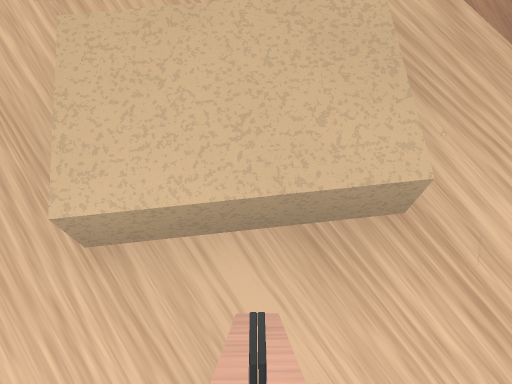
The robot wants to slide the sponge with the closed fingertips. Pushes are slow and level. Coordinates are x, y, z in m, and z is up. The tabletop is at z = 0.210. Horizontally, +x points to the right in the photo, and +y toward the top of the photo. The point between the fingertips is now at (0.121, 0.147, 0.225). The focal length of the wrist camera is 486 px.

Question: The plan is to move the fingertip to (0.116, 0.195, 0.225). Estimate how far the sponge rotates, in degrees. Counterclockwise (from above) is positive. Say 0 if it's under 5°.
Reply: 0

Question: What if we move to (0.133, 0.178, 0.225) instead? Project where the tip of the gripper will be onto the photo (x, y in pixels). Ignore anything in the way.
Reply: (300, 209)

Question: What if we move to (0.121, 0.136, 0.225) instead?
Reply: (257, 368)
